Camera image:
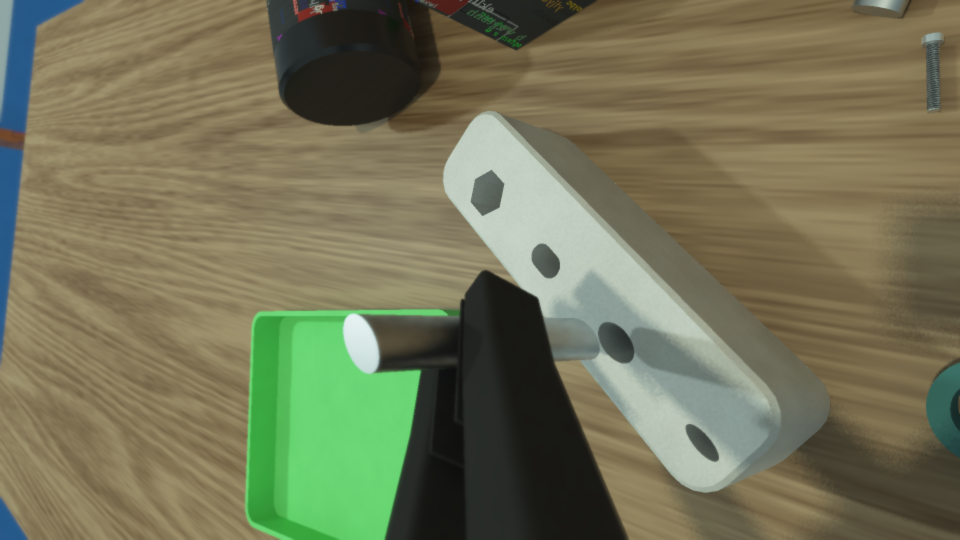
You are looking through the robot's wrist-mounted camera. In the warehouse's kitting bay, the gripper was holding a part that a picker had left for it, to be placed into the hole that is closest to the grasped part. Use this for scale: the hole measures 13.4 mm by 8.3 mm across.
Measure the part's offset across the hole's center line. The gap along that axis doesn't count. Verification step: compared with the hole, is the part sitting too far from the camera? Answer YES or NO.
YES
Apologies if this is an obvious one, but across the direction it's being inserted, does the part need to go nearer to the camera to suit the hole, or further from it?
nearer
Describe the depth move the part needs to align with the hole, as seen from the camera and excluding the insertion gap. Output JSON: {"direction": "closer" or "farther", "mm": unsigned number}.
{"direction": "closer", "mm": 3}
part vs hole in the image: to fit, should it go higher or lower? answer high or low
low
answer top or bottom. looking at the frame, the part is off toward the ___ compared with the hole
top
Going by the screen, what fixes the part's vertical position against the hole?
Bring it lower
